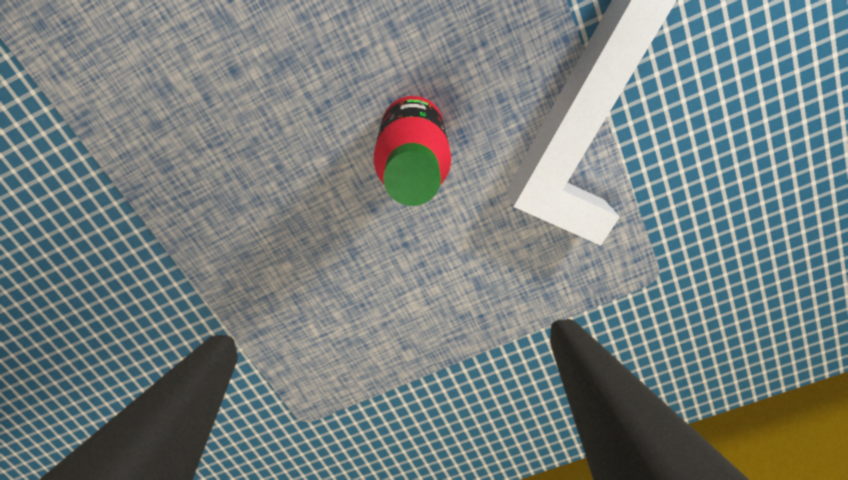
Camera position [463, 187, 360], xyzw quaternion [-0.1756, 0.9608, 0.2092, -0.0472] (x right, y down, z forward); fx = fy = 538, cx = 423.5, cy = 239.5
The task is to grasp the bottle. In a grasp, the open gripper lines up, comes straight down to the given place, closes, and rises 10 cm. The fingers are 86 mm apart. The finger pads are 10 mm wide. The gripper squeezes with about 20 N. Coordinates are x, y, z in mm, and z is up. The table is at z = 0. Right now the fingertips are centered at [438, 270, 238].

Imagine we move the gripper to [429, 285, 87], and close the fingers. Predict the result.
A finger catches its edge, and pushes it aside.

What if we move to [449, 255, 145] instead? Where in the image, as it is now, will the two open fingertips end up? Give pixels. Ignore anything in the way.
[283, 177] and [490, 168]

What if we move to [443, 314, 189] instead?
[235, 355] and [458, 344]

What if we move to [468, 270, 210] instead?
[166, 265] and [442, 253]

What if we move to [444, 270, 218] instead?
[233, 301] and [514, 288]
